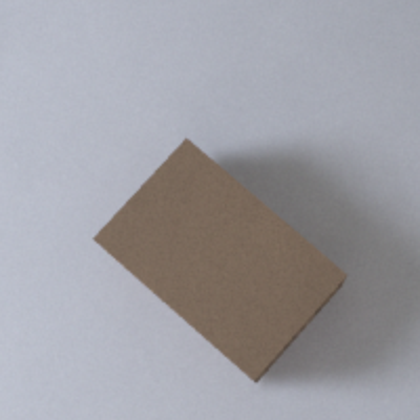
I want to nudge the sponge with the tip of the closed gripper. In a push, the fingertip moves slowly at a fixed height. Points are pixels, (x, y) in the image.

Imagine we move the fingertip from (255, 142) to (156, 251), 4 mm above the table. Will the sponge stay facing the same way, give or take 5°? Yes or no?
No
